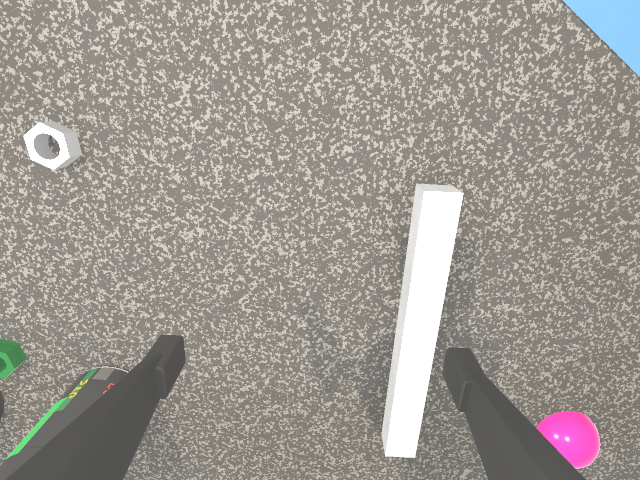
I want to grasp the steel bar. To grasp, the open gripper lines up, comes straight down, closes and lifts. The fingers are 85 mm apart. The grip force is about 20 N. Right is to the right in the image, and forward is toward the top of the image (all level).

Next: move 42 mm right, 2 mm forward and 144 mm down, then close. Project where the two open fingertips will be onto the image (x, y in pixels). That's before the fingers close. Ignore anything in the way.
(319, 217) and (444, 222)

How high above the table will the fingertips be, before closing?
9 mm

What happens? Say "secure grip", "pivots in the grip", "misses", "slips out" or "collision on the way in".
collision on the way in
